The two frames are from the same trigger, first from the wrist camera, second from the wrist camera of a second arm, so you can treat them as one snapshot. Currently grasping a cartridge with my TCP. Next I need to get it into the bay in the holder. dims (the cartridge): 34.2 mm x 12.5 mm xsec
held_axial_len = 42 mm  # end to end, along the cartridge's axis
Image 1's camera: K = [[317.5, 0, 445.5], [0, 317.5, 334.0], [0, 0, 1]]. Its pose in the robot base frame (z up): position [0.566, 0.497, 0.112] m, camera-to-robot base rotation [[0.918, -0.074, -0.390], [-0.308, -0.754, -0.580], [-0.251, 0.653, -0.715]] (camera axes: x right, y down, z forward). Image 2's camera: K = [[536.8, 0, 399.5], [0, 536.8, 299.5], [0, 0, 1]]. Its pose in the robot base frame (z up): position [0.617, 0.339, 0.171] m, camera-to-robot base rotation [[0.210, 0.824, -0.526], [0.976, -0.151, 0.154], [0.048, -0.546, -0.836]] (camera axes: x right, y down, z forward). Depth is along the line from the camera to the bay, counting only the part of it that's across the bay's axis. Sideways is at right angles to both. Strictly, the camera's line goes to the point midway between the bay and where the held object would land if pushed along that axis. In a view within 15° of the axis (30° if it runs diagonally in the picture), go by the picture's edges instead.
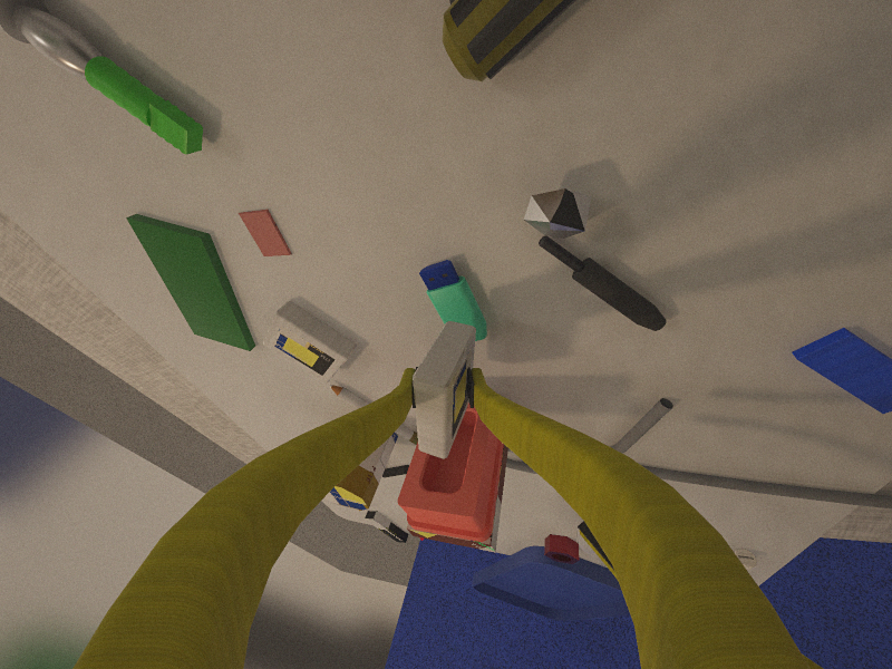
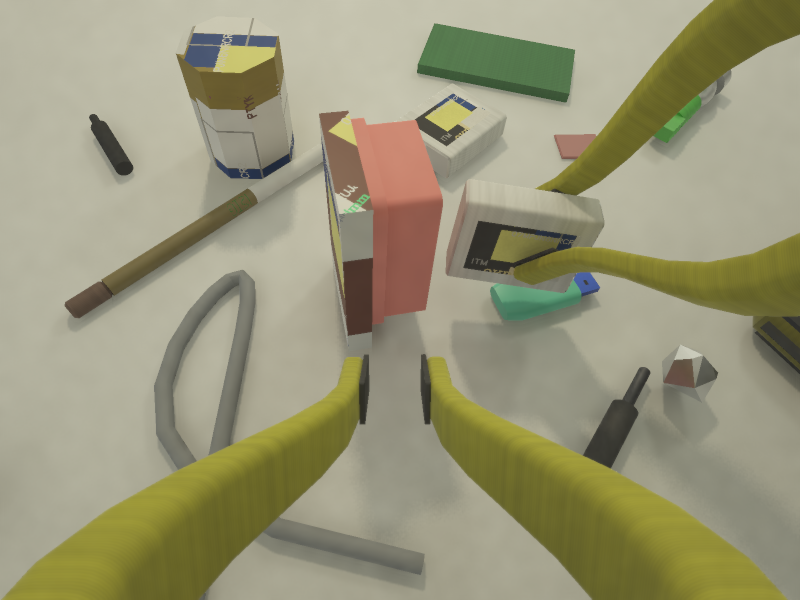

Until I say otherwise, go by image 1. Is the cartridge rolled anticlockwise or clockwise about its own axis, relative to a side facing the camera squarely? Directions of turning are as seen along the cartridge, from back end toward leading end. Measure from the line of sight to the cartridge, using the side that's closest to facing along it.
clockwise
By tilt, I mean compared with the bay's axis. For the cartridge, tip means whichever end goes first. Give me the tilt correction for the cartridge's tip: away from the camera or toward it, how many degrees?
Toward the camera, 8°
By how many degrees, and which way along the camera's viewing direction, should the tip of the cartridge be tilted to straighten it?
8° toward the camera
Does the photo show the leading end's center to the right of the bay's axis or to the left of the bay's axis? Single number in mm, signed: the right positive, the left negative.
3.6
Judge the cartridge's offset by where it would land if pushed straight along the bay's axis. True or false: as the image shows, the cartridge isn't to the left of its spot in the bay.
True
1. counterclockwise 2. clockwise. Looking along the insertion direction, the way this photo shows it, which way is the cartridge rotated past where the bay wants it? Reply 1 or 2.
2
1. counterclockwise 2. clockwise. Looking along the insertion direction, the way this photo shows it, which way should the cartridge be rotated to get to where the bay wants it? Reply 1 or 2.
1
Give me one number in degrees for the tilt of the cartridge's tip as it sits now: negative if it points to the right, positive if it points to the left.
+16°
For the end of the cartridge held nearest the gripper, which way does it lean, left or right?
right
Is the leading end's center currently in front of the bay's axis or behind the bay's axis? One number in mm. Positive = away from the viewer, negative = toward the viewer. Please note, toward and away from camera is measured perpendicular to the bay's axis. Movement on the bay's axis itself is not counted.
2.9
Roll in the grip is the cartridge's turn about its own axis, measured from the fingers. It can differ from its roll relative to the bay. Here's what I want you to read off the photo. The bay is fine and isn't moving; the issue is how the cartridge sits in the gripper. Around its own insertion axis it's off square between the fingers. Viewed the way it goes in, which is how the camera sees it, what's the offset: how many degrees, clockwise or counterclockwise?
21 degrees clockwise
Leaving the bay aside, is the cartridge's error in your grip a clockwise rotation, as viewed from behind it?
Yes
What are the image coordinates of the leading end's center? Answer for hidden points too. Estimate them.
[446, 422]
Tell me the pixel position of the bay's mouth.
[450, 446]
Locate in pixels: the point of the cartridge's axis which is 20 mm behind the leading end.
[446, 391]
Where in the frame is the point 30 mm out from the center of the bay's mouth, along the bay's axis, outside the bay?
[427, 404]
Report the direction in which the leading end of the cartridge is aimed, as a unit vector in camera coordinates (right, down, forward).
[-0.01, 0.78, 0.62]
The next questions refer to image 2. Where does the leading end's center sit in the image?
[455, 229]
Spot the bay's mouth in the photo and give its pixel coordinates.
[420, 222]
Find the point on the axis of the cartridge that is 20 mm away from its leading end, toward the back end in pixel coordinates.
[515, 238]
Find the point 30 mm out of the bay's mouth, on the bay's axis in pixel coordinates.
[509, 211]
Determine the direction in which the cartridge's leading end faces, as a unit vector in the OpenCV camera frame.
[-0.99, -0.15, -0.04]
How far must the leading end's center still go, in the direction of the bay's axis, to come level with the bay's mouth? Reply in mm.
11.9 mm
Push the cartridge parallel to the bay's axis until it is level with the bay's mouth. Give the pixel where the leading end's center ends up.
[419, 234]
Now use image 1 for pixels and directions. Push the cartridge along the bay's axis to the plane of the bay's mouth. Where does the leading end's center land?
[454, 437]
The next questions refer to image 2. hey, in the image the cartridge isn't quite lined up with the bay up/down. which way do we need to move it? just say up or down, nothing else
up
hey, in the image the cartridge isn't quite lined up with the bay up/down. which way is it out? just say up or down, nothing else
down
